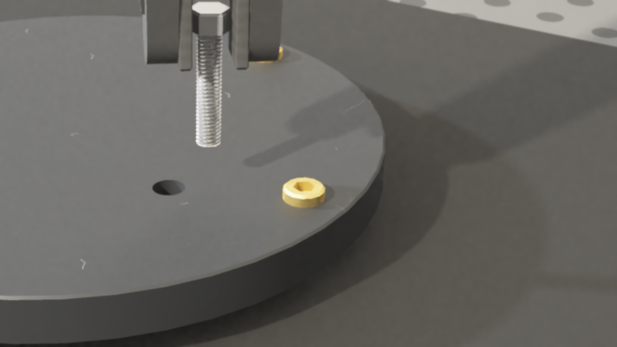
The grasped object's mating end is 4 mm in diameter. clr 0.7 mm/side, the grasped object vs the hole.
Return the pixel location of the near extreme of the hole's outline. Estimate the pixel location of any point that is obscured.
(168, 195)

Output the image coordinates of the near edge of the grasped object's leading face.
(208, 148)

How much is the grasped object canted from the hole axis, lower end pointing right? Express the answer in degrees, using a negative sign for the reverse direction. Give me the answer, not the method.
-1

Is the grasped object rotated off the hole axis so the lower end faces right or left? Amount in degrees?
1 degree left

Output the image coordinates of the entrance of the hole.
(168, 187)

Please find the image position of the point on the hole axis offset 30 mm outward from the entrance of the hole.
(164, 13)

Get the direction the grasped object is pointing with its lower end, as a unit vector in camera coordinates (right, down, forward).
[-0.04, 0.90, 0.43]

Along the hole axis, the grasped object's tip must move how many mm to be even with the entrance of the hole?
7.2 mm

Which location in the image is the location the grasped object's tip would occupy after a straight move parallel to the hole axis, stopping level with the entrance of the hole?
(208, 181)

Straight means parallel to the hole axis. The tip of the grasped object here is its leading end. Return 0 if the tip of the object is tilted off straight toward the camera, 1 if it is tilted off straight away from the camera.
0

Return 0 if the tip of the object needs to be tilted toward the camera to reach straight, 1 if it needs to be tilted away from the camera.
1

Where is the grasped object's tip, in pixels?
(208, 142)

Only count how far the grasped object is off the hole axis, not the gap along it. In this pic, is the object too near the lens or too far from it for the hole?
Too far

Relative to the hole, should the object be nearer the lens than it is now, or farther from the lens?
Nearer

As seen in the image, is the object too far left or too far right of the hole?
Too far right

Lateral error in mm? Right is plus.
6.6 mm
